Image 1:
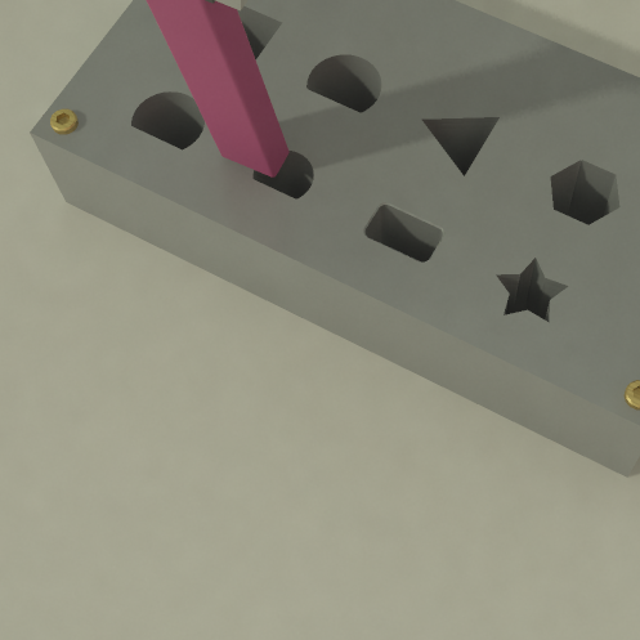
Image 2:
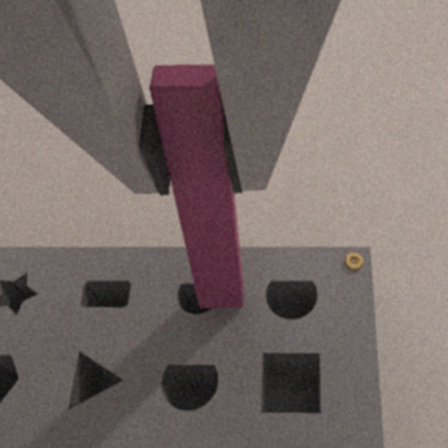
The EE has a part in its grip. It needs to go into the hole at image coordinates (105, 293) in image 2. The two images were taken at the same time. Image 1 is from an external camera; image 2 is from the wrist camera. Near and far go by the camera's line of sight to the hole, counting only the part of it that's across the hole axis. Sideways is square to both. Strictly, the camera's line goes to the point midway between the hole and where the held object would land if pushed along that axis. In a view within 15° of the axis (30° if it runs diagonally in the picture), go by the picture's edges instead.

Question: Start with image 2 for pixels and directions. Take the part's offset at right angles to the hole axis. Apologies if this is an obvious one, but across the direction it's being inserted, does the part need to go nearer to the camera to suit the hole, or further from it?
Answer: further
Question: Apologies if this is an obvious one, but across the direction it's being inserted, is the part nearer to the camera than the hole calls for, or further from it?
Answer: nearer
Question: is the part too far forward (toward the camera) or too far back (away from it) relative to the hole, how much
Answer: too far forward, 20.9 mm
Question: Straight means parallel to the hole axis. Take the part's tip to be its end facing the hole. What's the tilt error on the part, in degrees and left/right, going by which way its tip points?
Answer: 5° left
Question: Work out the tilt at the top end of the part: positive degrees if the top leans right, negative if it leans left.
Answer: +5°
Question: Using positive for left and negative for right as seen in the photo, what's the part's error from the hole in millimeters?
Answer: -30.2 mm
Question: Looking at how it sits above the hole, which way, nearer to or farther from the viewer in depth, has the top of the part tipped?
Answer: Away from the viewer
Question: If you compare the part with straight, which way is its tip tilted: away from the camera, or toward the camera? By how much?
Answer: Toward the camera, 4 degrees
